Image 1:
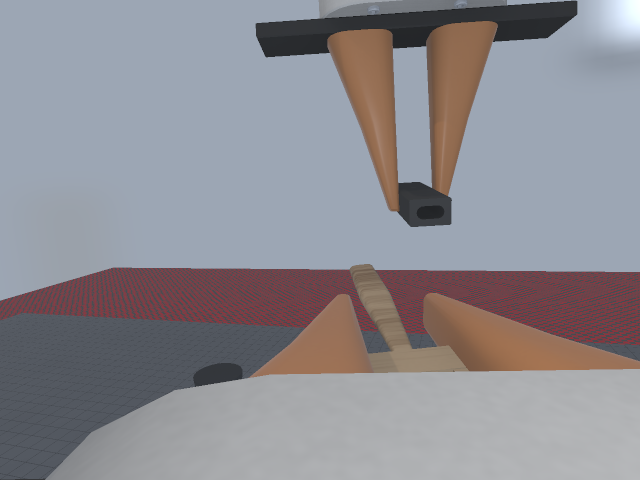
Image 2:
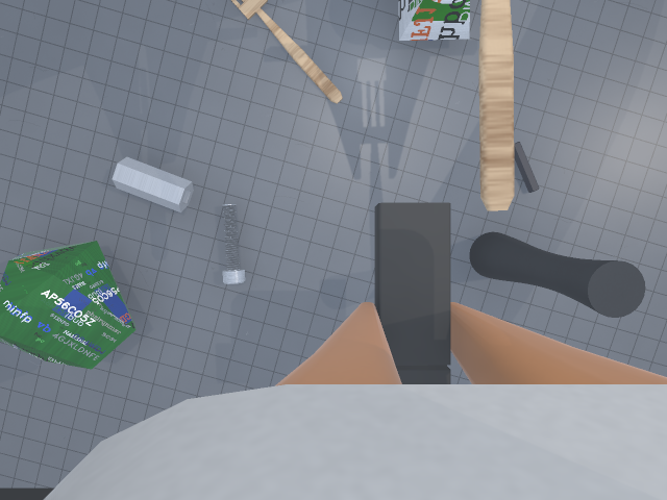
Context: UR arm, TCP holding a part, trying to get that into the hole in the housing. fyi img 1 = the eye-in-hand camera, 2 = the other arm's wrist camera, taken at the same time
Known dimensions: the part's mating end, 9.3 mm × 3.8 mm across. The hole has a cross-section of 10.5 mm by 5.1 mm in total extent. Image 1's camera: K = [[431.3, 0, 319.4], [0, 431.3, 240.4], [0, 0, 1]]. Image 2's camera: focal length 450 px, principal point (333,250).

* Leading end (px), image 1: (360,267)
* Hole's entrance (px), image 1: (430,212)
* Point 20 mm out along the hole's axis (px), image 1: (444,222)
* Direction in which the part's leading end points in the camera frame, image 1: [-0.01, -0.15, 0.99]
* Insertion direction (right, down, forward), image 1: [0.02, -0.24, 0.97]
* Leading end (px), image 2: (497,210)
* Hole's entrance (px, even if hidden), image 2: (410,205)
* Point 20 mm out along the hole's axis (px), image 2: (410,119)
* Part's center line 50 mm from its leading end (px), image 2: (495,24)
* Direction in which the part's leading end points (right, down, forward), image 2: [0.04, 1.00, 0.09]
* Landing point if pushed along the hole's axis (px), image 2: (497,212)
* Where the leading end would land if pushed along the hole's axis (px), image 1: (360,267)

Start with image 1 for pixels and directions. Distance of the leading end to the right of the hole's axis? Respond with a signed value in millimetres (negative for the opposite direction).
-26

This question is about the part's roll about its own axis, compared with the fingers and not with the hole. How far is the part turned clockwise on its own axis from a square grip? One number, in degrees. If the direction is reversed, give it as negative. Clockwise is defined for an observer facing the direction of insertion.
-5

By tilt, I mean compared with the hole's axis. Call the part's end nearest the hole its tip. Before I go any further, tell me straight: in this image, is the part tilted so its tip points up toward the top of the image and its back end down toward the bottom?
No

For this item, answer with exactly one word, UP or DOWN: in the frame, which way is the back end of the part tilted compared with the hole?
UP

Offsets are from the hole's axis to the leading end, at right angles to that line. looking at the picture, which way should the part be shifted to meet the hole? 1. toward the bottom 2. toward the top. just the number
2

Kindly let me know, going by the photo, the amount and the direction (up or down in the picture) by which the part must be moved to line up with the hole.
Up, 22 mm

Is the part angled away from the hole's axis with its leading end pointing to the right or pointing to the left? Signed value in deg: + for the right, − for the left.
-2

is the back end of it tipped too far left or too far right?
right
